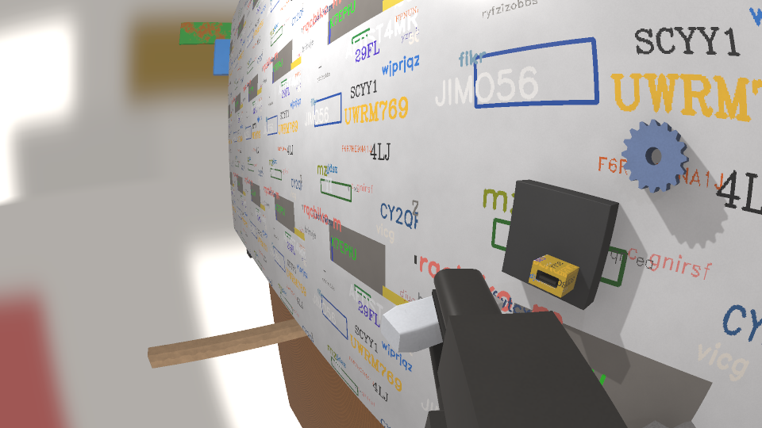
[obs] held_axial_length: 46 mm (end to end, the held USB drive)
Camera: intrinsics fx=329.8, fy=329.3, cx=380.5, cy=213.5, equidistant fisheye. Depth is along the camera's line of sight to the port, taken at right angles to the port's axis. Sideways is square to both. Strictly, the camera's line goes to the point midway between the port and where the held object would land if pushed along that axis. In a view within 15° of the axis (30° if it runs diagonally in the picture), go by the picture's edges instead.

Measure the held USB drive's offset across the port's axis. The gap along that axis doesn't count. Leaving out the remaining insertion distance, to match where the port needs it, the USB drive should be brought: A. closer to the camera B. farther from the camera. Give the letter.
A
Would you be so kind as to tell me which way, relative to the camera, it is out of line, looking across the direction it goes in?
Away from the camera
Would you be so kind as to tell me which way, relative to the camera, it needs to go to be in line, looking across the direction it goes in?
Toward the camera
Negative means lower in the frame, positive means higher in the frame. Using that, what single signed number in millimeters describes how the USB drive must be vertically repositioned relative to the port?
-2.9 mm
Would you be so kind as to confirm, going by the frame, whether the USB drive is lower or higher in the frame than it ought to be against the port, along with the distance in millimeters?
Higher, 2.9 mm
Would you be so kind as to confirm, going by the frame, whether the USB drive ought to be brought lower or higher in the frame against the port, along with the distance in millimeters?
Lower, 2.9 mm
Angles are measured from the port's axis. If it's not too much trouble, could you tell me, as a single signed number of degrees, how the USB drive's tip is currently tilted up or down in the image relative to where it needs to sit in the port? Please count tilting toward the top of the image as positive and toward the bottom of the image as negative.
-3°
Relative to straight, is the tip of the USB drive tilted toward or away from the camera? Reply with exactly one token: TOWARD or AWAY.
TOWARD
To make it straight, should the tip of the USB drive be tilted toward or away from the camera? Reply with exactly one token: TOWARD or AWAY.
AWAY
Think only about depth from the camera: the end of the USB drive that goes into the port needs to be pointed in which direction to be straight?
Away from the camera
